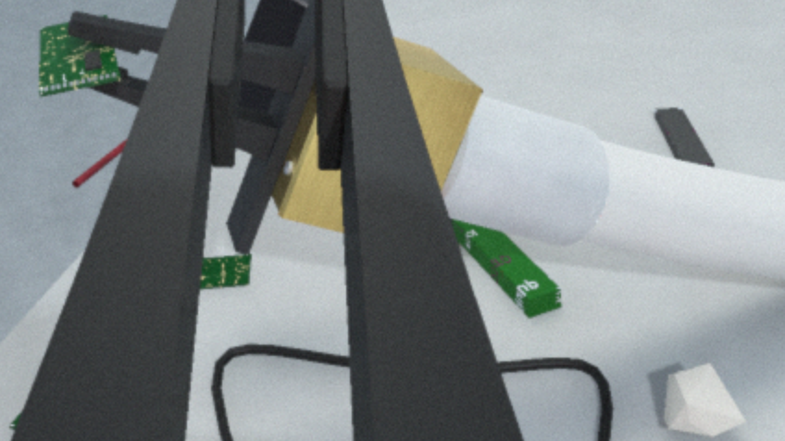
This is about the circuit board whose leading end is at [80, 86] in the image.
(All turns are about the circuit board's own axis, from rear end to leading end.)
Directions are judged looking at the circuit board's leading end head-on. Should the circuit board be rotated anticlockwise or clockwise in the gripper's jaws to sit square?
clockwise
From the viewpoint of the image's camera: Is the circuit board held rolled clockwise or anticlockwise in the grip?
anticlockwise
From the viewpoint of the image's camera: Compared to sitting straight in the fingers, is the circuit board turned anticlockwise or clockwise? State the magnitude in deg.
28 degrees anticlockwise
